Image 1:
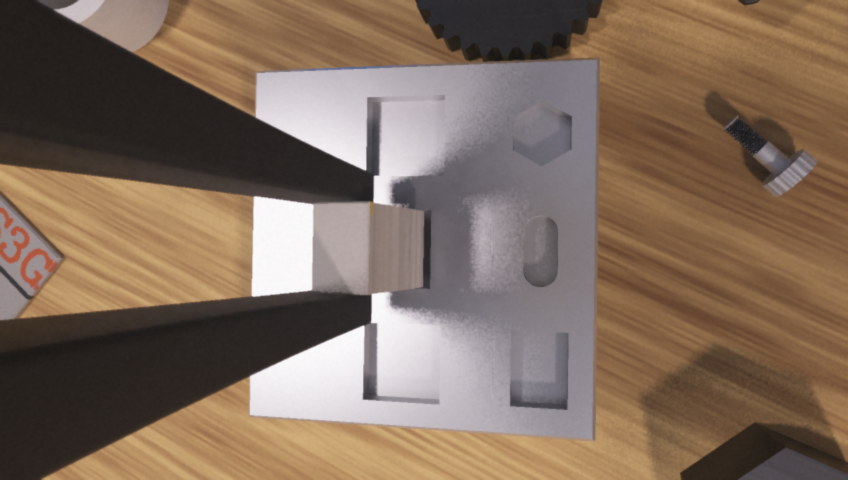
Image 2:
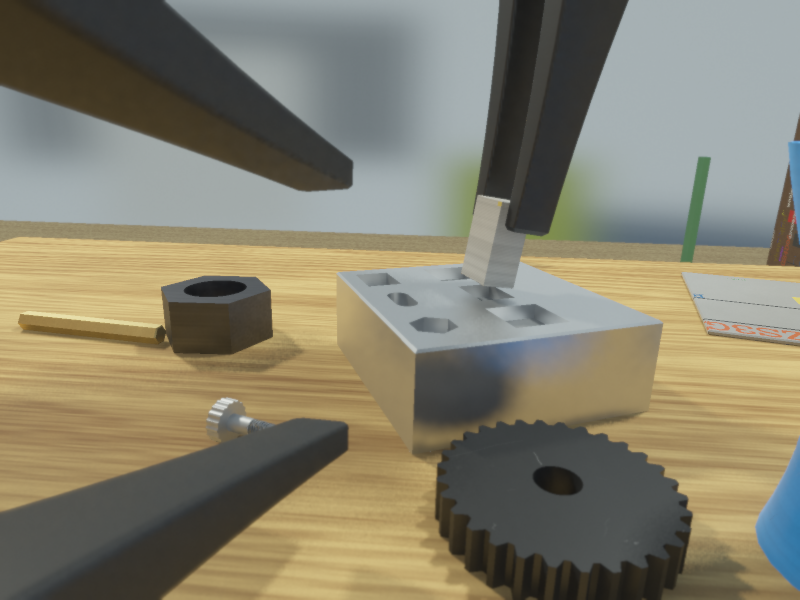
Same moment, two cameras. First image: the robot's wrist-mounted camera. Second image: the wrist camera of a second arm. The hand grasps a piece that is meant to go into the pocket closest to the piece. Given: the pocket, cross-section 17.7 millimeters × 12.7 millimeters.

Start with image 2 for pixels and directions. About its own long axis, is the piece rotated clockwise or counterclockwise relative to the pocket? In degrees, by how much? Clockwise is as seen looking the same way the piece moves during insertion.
0°

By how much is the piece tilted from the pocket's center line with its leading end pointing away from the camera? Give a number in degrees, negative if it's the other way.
-5

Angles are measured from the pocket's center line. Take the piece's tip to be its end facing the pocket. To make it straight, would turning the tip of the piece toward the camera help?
No

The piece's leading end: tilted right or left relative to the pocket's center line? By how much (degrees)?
left, 8°

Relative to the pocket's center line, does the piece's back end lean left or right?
right

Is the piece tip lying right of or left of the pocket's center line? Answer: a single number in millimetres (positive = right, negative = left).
0.0

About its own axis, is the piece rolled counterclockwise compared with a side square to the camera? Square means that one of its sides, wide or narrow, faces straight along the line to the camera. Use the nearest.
yes

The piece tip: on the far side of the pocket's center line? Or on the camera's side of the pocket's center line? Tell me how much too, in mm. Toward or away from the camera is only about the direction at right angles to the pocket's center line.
camera's side, 0.1 mm
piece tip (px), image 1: [399, 248]
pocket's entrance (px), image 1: [403, 249]
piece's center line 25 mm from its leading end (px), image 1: [346, 247]
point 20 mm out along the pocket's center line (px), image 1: [380, 248]
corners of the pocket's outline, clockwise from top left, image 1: [376, 210], [431, 210], [430, 288], [375, 287]
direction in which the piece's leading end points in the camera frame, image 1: [0.35, 0.02, 0.94]
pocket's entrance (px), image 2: [485, 291]
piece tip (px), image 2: [486, 281]
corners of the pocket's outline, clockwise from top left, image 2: [457, 286], [489, 283], [515, 297], [481, 300]
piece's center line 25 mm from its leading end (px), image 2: [502, 208]
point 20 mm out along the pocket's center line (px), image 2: [489, 234]
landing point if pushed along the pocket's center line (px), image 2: [485, 291]
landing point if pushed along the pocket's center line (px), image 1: [403, 248]

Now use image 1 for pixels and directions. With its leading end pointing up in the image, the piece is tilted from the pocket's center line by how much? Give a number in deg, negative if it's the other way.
0
